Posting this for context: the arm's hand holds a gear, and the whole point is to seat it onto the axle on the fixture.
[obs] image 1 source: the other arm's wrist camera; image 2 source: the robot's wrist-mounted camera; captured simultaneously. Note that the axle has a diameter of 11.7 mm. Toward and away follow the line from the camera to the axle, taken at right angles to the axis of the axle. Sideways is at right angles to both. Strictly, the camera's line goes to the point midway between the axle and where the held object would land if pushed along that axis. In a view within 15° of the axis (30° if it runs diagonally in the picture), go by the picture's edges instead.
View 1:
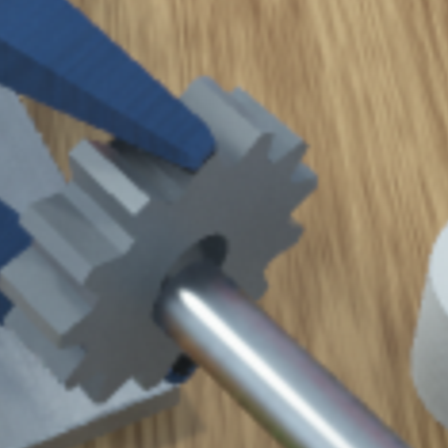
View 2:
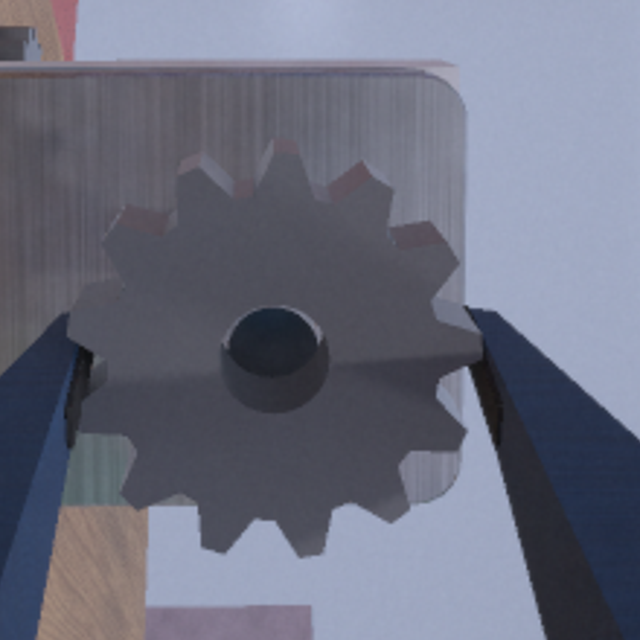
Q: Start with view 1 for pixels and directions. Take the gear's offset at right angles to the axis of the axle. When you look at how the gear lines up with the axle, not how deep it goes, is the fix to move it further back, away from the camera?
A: No
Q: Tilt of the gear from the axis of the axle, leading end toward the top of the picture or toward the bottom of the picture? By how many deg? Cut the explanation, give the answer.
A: 0 degrees
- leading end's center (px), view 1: [194, 270]
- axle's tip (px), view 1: [184, 292]
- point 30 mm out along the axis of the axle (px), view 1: [52, 166]
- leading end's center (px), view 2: [271, 327]
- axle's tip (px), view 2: [273, 351]
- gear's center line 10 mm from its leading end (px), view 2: [273, 350]
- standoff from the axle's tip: 2.1 mm
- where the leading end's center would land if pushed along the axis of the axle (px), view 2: [271, 323]
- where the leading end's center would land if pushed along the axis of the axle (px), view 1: [204, 279]
